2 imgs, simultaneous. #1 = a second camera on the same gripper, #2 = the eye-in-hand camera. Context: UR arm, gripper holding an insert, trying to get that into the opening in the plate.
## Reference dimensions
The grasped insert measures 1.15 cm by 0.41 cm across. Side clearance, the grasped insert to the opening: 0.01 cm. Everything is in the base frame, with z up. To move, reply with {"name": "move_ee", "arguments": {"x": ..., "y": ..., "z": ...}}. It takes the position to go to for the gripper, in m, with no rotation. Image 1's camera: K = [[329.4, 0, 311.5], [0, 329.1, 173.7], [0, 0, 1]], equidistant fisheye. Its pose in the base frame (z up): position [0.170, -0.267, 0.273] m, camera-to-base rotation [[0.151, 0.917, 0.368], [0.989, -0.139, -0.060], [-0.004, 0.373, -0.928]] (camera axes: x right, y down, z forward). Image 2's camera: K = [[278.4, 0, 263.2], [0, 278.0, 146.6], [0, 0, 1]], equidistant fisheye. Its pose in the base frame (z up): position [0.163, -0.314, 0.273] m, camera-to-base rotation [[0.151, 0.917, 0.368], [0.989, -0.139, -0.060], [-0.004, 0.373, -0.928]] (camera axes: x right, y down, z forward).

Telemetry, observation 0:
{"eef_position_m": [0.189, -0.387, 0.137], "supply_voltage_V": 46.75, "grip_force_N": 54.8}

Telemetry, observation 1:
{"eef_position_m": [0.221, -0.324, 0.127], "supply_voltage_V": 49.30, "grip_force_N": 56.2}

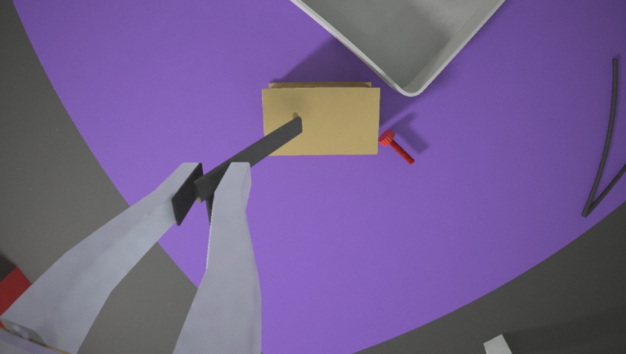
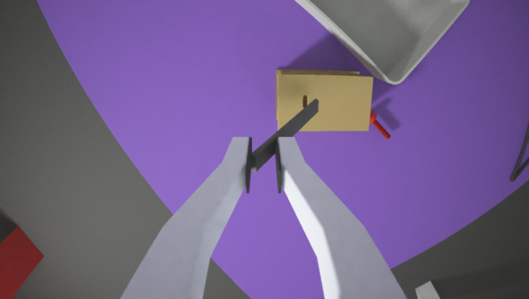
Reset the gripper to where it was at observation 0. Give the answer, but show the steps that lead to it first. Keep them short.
Now at [0.221, -0.324, 0.127]
Move by [-0.032, -0.063, 0.010]
x: 0.221 - 0.032 = 0.189
y: -0.324 - 0.063 = -0.387
z: 0.127 + 0.010 = 0.137
=> {"name": "move_ee", "arguments": {"x": 0.189, "y": -0.387, "z": 0.137}}
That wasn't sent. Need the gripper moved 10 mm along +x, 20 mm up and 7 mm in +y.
{"name": "move_ee", "arguments": {"x": 0.231, "y": -0.317, "z": 0.147}}
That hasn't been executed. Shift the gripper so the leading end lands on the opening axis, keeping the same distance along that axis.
{"name": "move_ee", "arguments": {"x": 0.224, "y": -0.328, "z": 0.127}}
